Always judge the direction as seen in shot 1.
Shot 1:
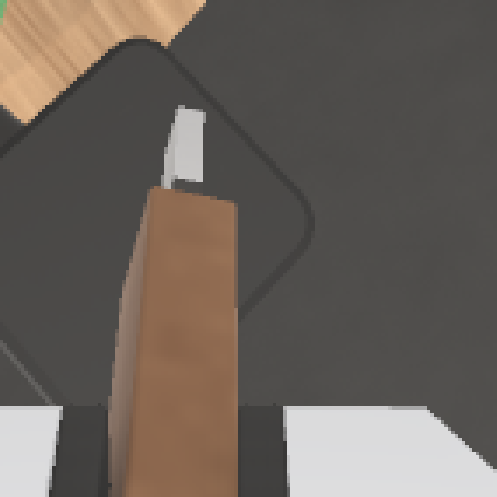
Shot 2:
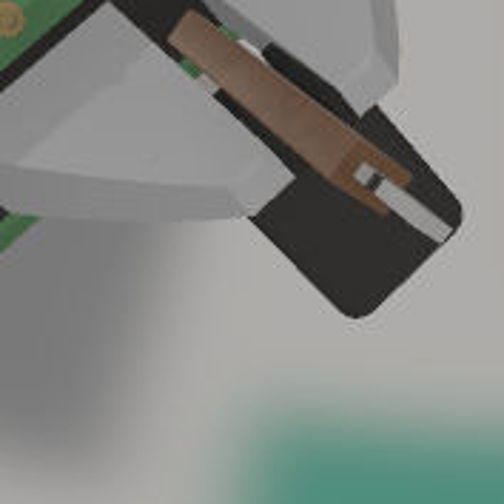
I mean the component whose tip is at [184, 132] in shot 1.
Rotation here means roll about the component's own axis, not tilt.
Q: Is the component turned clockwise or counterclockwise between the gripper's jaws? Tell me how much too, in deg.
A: Clockwise, 14 degrees
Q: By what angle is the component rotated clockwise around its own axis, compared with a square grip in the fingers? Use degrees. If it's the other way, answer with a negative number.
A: 14
